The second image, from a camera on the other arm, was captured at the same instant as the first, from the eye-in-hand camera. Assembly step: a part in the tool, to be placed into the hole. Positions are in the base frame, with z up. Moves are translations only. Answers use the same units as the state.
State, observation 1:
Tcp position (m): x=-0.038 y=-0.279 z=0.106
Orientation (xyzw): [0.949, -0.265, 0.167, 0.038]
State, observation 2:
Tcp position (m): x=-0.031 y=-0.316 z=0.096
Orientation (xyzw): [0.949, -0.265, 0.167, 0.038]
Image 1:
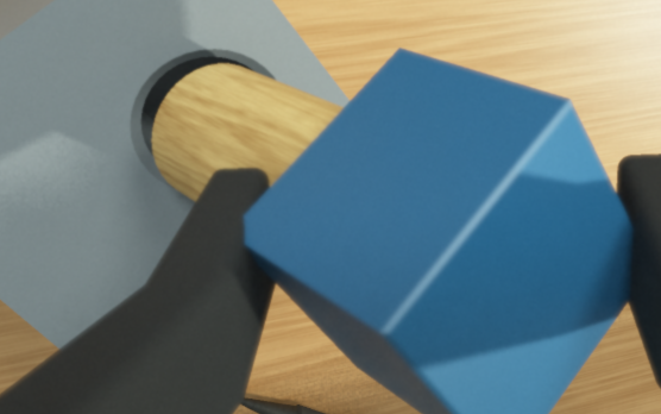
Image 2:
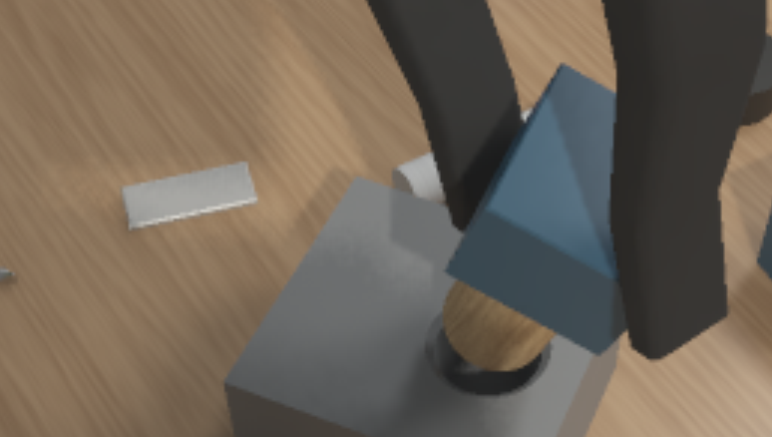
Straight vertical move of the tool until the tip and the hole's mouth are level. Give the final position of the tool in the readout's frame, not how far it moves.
x=-0.031 y=-0.316 z=0.087
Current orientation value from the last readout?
[0.949, -0.265, 0.167, 0.038]
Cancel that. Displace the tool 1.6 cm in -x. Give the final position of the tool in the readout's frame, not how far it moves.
x=-0.047 y=-0.316 z=0.096
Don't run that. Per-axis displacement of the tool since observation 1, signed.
x=0.007 y=-0.037 z=-0.010
